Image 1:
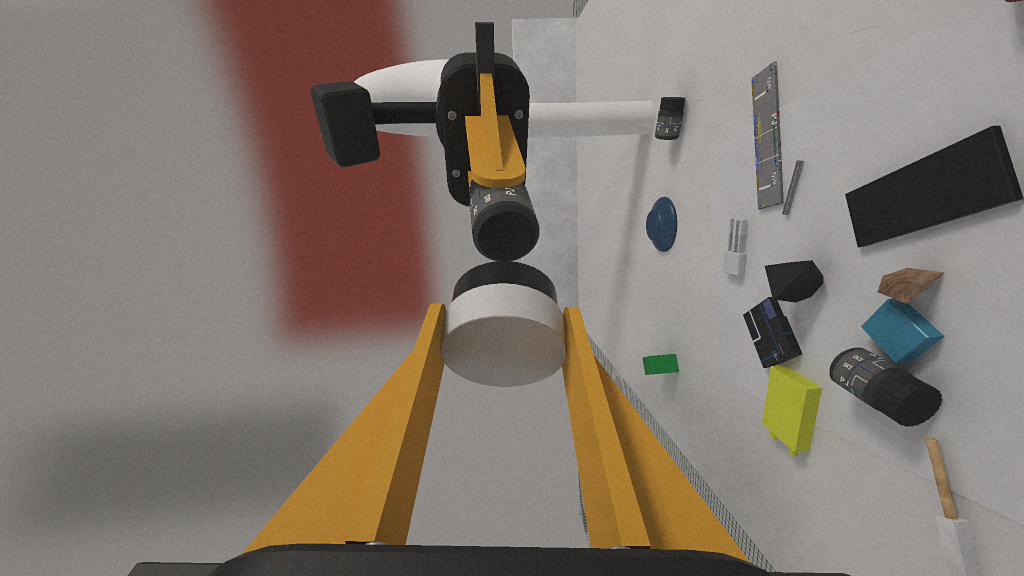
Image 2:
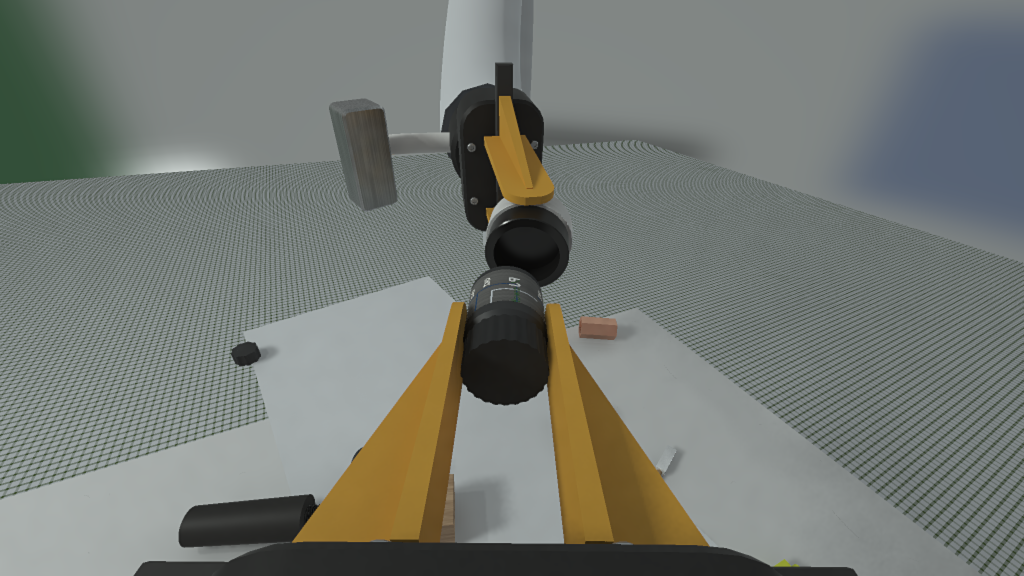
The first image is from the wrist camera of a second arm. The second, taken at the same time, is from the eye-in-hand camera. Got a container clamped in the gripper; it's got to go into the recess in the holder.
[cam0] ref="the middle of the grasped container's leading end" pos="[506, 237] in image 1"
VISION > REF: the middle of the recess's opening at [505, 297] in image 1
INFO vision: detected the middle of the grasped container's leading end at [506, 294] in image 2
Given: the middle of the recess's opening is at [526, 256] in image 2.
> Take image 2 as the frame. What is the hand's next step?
Tilt the container's back end 6° left and 8° farther from the camera, pivoting on its leading end. Move the container 5.4 mm right and 0.7 mm closer to the camera. Then slide it straight in.
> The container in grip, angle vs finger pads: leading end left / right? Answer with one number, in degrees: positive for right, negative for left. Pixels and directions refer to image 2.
0
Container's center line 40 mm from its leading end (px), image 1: [497, 191]
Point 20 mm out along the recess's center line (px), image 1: [506, 260]
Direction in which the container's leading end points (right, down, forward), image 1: [0.12, 0.65, -0.75]
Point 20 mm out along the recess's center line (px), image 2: [522, 283]
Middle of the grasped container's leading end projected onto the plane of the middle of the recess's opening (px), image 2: [514, 255]
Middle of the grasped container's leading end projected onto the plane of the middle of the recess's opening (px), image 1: [505, 287]
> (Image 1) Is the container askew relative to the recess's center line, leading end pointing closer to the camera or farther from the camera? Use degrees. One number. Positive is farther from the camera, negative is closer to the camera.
-7
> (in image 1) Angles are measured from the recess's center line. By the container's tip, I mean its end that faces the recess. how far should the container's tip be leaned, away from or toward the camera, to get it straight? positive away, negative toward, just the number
+7°
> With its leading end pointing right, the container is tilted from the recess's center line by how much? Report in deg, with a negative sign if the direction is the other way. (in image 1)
7
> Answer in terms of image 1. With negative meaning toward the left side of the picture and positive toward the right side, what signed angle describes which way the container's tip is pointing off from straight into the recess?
+7°
